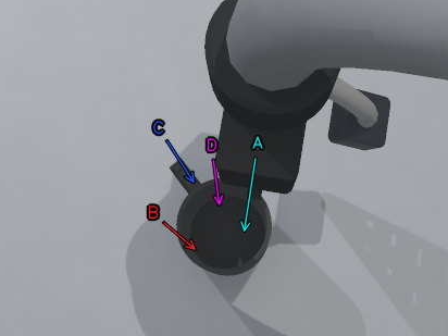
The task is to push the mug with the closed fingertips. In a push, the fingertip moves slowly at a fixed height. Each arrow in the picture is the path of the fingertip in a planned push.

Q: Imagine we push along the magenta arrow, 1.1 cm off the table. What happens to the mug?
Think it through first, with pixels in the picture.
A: The push goes from (213, 159) to (219, 204).
In the picture, it goes mostly down.
The center of mass is at (221, 224).
The push's line passes through the center of mass.
Pushing down, through the center of mass, slides it with almost no turn.
Answer: It slides along with almost no turn.
